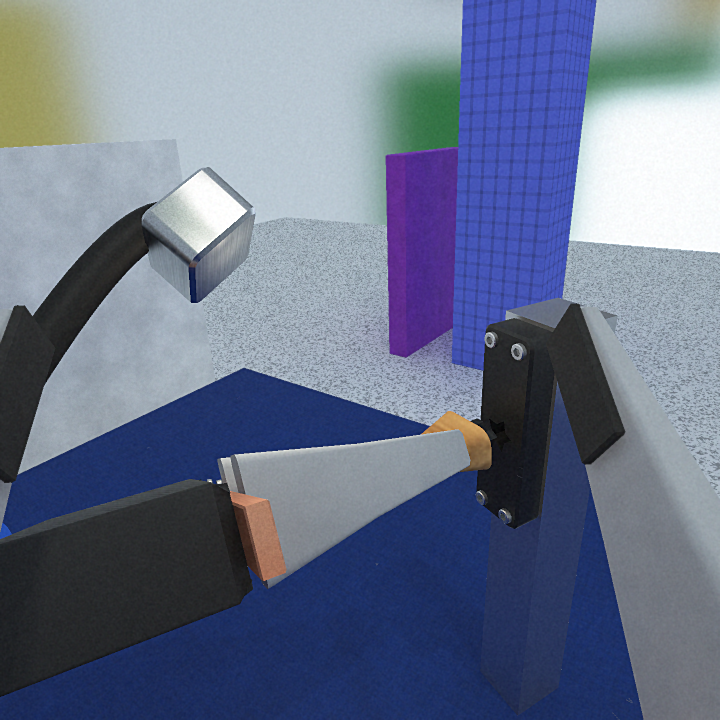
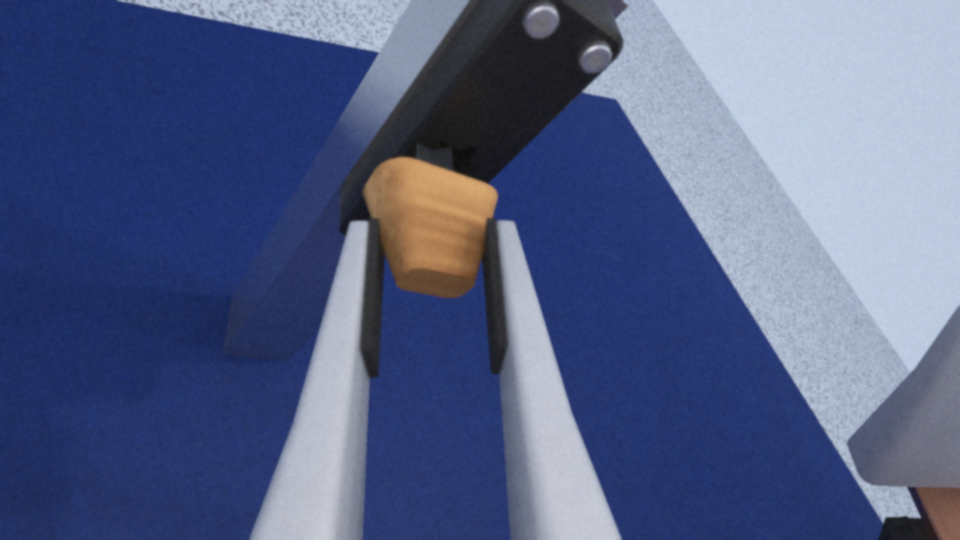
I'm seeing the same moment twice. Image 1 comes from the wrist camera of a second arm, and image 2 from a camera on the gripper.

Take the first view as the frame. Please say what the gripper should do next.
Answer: Twist the held insert 4 degrees clockwise, as seen from its tail end. Shift the held insert 2.9 mm down in the image and 4.6 mm closer to the camera. Then guide it straight in.
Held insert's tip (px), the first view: [486, 430]
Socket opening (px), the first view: [498, 434]
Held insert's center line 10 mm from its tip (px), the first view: [467, 439]
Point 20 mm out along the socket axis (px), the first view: [458, 449]
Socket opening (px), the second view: [451, 162]
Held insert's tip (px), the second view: [430, 160]
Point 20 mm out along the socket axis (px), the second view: [459, 231]
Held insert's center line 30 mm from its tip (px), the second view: [435, 275]
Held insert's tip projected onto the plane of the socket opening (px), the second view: [430, 156]
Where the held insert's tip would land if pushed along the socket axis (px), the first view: [489, 430]
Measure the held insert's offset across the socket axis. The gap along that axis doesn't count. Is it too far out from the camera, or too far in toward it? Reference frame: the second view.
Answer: Too far in toward the camera, 2.6 mm.
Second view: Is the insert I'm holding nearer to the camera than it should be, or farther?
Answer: It's nearer than it should be.
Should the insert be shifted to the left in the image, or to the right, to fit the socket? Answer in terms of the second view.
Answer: It should be shifted to the right.
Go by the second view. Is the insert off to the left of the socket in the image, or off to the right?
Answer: It's off to the left.
